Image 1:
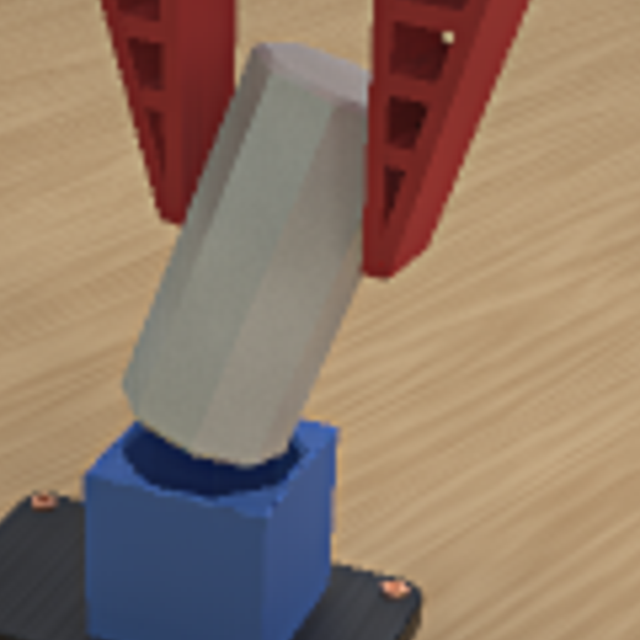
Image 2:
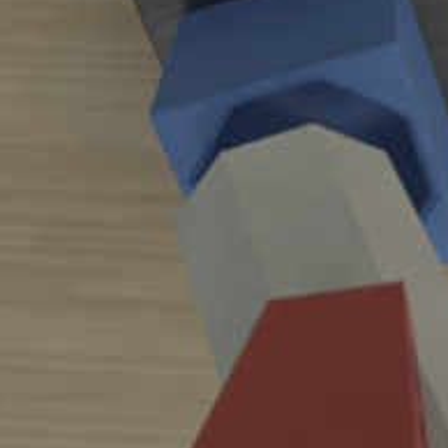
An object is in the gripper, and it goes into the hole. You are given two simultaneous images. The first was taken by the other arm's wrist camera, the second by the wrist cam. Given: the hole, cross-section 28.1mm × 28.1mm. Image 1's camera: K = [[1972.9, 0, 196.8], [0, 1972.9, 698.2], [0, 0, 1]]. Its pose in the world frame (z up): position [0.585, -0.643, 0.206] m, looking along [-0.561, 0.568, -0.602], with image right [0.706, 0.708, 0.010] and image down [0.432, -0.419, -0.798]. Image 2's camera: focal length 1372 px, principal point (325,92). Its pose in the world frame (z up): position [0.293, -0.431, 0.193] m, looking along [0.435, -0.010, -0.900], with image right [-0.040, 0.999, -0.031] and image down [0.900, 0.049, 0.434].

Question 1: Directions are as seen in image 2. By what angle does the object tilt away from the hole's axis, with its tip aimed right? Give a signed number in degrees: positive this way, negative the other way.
-19
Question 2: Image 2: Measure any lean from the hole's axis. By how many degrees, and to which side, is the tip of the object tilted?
19° to the left
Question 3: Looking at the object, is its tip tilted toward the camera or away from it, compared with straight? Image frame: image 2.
toward
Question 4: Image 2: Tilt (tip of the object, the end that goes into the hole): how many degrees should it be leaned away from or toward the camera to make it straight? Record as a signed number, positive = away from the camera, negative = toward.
10°
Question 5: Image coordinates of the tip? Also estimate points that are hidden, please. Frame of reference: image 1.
(199,424)
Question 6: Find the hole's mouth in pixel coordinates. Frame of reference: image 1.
(213,448)
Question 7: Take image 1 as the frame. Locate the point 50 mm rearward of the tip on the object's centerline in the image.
(317,143)
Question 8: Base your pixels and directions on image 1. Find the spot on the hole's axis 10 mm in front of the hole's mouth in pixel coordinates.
(214,395)
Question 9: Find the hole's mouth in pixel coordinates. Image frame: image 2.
(313,190)
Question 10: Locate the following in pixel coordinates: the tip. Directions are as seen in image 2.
(285,211)
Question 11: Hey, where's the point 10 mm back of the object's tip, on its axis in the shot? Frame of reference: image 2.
(306,266)
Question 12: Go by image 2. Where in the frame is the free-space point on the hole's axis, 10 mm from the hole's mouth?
(310,230)
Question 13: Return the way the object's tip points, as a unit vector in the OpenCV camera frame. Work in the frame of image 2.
[-0.28, -0.58, 0.76]
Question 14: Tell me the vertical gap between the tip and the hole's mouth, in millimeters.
6 mm
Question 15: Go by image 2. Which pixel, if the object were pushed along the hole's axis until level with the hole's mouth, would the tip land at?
(288,188)
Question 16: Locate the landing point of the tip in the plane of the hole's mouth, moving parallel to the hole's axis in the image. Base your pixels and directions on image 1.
(199,455)
